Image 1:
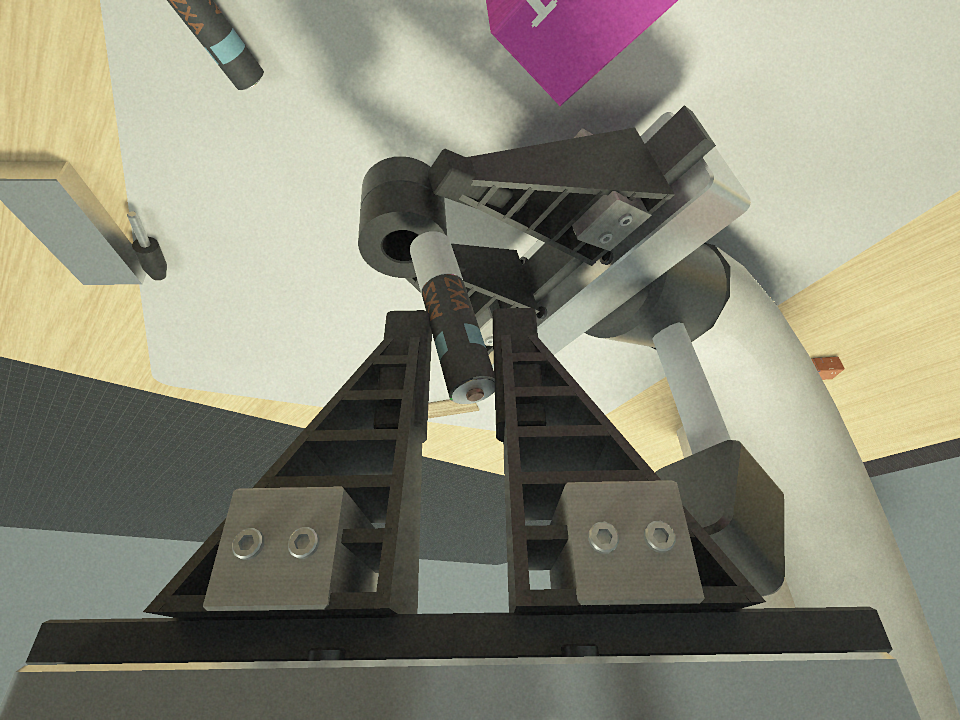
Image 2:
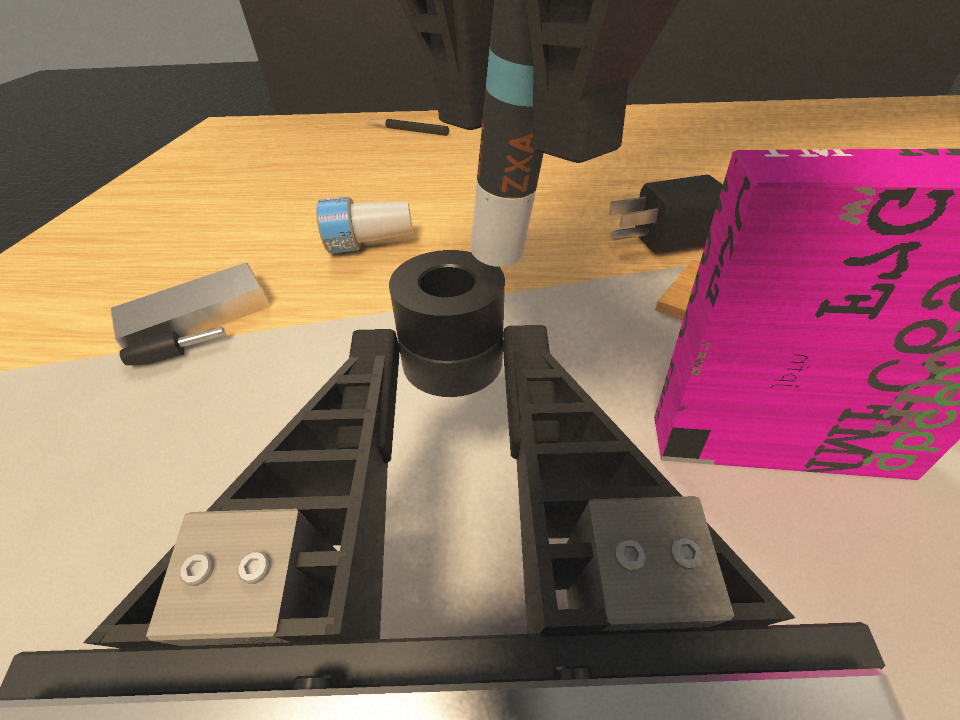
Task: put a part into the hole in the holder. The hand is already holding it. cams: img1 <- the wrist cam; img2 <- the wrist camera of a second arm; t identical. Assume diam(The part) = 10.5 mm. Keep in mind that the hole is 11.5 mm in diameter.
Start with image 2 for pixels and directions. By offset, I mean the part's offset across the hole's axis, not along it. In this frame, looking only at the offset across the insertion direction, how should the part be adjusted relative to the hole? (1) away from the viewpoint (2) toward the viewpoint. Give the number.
1
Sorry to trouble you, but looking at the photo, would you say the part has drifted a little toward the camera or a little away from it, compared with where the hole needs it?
toward
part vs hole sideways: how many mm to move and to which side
10 mm, left
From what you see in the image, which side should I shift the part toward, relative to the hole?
The left
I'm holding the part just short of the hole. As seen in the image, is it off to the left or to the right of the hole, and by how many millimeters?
To the right, 10 mm
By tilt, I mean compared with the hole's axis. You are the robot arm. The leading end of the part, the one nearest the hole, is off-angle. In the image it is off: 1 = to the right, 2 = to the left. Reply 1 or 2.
2
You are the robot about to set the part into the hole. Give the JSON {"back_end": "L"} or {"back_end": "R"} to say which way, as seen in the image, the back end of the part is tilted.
{"back_end": "R"}
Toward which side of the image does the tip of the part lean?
Left
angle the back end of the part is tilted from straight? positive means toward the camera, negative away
+8°
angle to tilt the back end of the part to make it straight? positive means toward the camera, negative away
-8°
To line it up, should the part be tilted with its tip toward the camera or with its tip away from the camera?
Tilt it 8° with its tip toward the camera.
